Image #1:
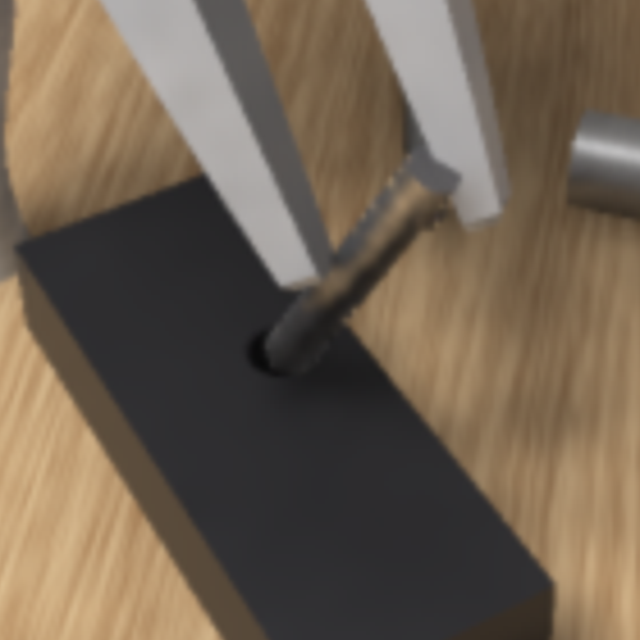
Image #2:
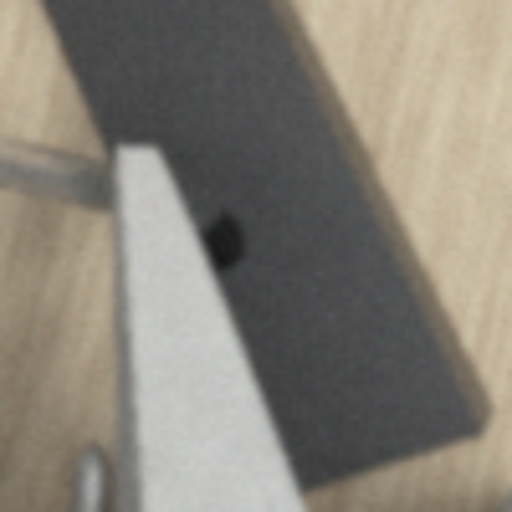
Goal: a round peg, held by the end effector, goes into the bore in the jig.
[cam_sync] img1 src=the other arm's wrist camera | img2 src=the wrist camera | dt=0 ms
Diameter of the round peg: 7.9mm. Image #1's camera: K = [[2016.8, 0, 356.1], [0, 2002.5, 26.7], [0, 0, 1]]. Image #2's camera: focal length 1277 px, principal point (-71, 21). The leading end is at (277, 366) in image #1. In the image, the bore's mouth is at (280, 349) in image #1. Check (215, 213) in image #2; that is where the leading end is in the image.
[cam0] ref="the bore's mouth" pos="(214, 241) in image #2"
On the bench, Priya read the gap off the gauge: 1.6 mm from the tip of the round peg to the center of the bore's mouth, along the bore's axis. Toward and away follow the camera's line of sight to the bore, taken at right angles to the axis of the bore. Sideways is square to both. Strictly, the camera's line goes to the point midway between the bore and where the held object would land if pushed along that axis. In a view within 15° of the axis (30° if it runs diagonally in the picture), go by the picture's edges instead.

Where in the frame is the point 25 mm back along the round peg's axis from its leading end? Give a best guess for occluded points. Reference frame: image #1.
(343, 283)

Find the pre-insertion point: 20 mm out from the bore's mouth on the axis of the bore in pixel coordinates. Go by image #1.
(276, 258)

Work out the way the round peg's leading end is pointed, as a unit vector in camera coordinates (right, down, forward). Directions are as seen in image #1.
[-0.41, 0.60, 0.69]

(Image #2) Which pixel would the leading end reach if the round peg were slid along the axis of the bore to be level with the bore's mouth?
(217, 213)

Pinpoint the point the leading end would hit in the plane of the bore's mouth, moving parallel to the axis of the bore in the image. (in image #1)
(278, 373)

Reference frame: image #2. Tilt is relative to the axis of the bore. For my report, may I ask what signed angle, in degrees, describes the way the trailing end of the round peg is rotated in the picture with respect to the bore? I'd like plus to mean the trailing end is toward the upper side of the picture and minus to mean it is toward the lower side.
+20°

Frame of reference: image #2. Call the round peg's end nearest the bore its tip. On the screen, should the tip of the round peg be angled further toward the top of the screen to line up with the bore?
Yes

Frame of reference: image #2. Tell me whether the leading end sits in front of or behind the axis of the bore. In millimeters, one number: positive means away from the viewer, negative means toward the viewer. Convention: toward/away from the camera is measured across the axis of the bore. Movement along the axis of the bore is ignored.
-2.4

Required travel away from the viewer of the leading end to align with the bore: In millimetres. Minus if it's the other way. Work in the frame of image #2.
2.4

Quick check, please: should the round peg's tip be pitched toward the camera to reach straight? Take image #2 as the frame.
No

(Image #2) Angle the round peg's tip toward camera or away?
away
